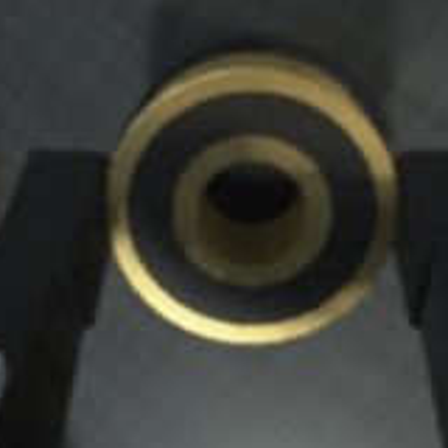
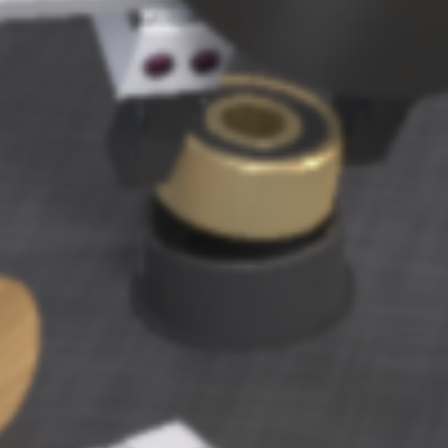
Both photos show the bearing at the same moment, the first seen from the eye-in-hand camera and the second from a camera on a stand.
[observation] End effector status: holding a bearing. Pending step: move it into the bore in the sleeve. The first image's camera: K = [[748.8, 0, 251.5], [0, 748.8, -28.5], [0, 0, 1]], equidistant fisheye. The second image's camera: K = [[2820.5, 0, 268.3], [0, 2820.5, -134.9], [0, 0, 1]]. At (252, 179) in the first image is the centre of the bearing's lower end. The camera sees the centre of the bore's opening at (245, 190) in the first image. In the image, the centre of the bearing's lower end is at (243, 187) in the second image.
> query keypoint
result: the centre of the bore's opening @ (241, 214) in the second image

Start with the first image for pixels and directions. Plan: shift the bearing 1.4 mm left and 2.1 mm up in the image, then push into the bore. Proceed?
No. That move goes the wrong way. Swing the bearing's back end 7.4° left and 6.0° up in the image, pivoting on its leading end. Move the bearing 1.4 mm left and 2.1 mm down in the image. Then slide it straight in.
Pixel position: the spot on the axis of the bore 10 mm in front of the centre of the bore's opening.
(233, 205)
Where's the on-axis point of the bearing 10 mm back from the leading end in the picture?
(252, 204)
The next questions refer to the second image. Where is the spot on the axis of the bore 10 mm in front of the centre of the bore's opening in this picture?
(239, 163)
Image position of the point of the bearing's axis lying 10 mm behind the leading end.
(250, 139)
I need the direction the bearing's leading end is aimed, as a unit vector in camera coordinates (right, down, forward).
[-0.14, 0.90, 0.41]
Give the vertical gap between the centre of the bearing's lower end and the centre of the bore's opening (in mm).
3.9 mm
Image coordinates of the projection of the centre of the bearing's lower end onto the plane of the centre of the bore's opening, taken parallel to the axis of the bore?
(243, 207)
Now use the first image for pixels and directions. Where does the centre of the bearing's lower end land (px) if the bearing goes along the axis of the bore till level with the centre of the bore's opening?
(255, 174)
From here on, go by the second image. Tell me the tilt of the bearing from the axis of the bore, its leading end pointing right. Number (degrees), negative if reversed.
-9.1
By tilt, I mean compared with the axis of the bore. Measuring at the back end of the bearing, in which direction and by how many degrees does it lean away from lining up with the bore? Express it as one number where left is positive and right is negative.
-9.1°
